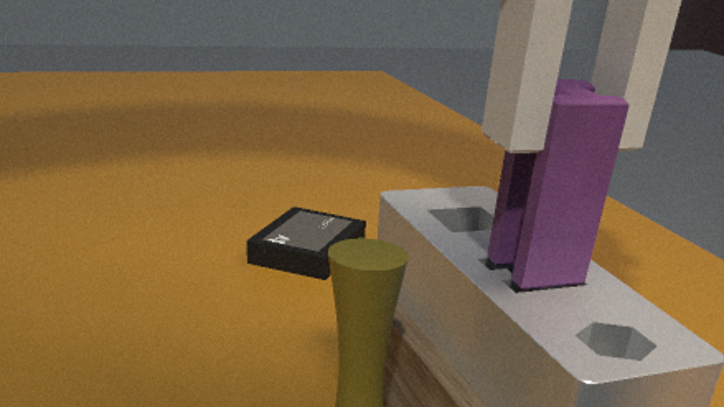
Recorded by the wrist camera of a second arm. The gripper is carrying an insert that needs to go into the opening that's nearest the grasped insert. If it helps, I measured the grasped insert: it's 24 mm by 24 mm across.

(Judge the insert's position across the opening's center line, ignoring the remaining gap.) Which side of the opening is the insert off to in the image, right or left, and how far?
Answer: Right, 1.0 mm
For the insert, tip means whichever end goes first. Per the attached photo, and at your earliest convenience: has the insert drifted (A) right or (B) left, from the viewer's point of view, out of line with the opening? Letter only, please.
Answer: A
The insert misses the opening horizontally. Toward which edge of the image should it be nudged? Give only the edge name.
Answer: left
